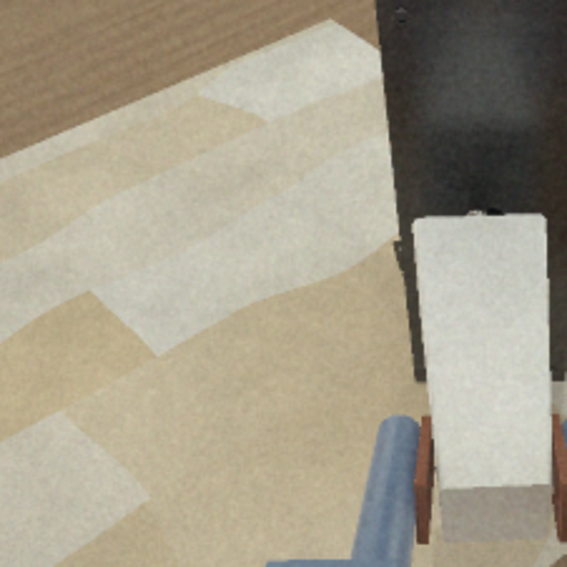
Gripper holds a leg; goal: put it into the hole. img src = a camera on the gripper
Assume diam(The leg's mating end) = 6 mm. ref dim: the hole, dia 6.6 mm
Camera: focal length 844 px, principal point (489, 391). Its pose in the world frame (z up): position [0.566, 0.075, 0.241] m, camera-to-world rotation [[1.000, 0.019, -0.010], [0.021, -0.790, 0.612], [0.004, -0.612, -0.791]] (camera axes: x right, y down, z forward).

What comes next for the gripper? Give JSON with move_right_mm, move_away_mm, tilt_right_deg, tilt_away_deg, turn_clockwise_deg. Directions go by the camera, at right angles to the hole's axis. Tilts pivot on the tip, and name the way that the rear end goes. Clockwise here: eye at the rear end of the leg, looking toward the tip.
{"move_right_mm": 4.2, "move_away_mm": 0.3, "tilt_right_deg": -2, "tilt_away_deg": 0, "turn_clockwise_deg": 0}
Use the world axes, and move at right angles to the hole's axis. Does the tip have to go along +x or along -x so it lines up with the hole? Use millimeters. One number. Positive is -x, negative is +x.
-4.2
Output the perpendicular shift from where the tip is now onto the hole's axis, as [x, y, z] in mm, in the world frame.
[4.2, 0.2, -0.2]
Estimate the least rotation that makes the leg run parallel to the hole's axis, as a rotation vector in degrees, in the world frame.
[0, 0, -2]
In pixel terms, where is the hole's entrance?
(492, 217)
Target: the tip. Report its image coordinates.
(476, 218)
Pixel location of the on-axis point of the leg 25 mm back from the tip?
(481, 285)
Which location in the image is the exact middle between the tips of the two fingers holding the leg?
(490, 442)
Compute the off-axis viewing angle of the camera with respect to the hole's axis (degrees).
41°
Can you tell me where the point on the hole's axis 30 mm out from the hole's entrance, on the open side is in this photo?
(494, 299)
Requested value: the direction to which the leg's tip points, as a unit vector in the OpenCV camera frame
[-0.05, -0.79, 0.61]
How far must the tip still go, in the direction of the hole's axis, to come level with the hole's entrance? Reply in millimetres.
0.2 mm
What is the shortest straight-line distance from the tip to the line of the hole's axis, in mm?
4.2 mm
